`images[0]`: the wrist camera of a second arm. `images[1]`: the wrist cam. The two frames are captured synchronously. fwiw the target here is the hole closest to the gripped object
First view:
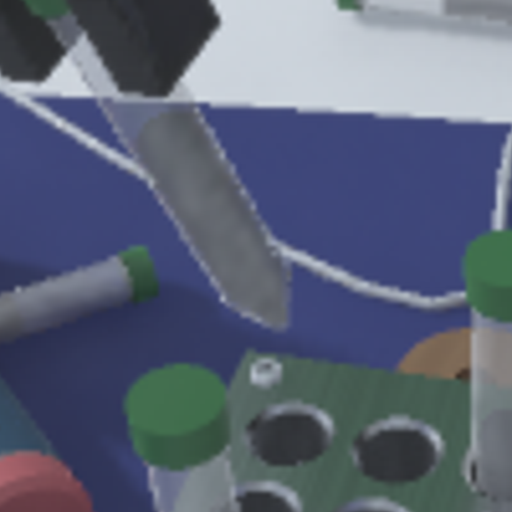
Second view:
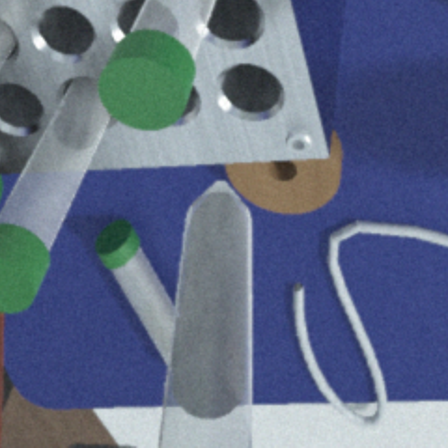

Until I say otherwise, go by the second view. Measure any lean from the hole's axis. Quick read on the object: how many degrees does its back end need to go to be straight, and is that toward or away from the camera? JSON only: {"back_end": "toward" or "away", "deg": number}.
{"back_end": "away", "deg": 17}
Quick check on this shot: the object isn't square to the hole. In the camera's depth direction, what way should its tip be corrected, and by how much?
Toward the camera, 17°
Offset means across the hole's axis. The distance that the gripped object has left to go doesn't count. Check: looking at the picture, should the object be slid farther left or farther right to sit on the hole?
Farther right
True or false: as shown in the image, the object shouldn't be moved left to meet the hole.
True
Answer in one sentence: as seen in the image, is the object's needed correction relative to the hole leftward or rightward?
Its needed correction is rightward.
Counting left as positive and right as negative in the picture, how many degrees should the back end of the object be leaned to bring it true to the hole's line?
7°
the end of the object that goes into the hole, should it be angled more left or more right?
right
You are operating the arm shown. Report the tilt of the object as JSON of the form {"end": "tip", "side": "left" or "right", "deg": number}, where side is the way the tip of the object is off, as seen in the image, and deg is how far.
{"end": "tip", "side": "left", "deg": 7}
